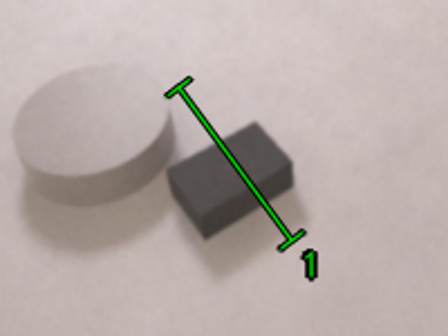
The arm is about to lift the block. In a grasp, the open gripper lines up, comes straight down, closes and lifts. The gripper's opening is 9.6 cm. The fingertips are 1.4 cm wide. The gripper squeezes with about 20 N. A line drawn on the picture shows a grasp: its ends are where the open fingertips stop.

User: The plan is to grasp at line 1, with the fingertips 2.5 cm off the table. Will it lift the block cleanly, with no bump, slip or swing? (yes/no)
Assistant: no
